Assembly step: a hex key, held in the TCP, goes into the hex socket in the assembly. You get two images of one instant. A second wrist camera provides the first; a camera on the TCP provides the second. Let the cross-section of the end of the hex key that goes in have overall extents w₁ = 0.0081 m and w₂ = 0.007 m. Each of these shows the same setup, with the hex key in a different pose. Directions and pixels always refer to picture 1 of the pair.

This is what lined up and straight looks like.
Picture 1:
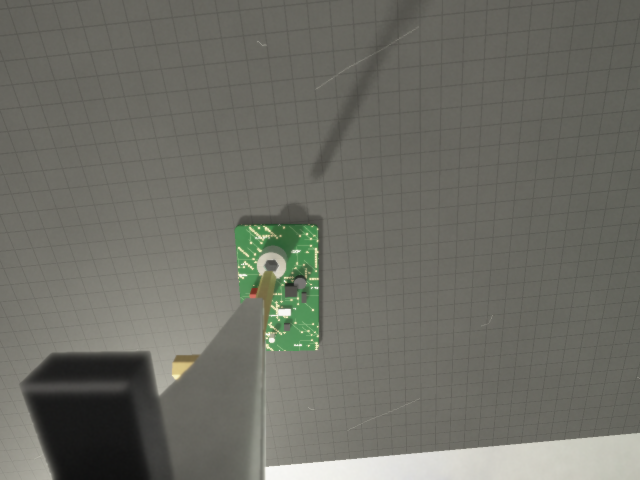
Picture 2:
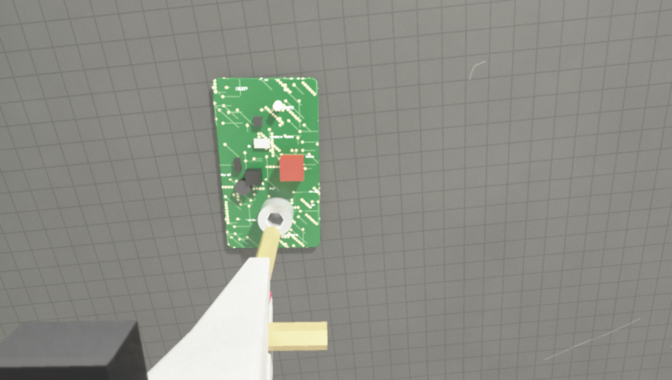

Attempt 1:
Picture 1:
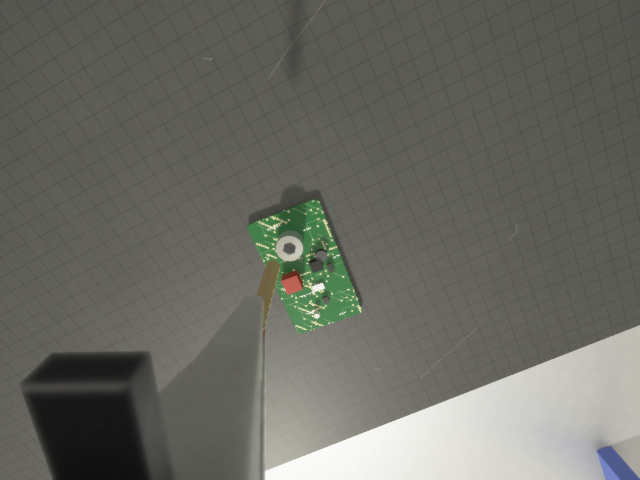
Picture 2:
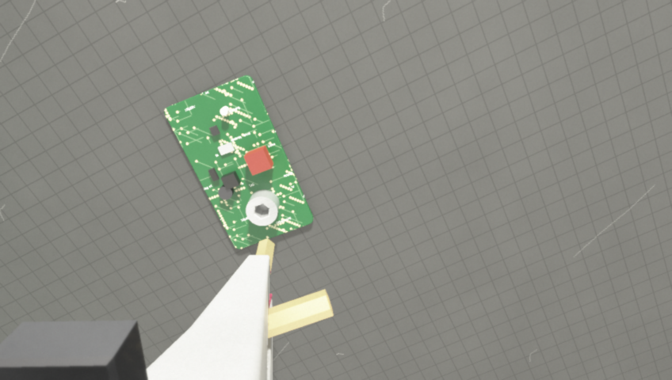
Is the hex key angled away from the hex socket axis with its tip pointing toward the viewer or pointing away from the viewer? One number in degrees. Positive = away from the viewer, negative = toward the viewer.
-8
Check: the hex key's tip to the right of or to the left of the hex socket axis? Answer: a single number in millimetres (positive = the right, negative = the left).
-7.0
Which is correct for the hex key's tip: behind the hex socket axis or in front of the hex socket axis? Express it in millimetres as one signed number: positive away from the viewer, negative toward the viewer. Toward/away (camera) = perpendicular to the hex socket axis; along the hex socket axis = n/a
-2.1

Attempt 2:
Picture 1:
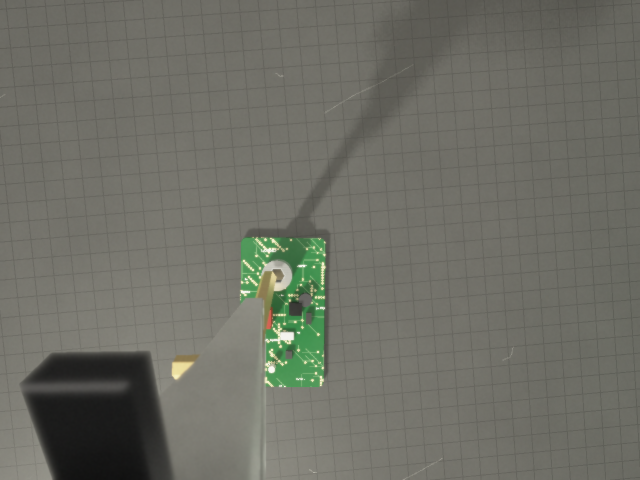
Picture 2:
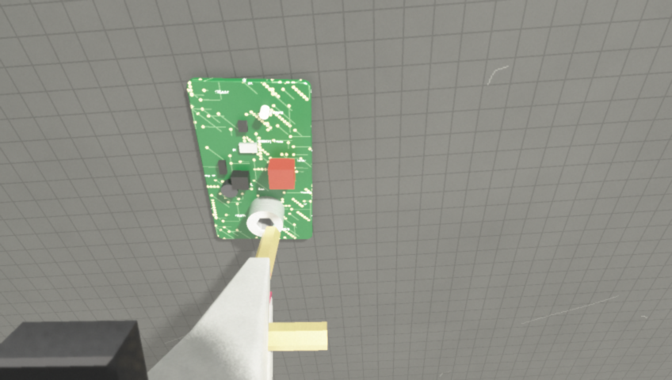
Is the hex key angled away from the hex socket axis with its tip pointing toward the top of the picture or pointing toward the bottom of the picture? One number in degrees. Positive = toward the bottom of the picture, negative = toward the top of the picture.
-19
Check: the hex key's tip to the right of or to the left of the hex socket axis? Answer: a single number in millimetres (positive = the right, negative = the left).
-3.6
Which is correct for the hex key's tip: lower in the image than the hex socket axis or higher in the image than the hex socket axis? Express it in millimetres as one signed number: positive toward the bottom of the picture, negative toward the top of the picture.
-0.2
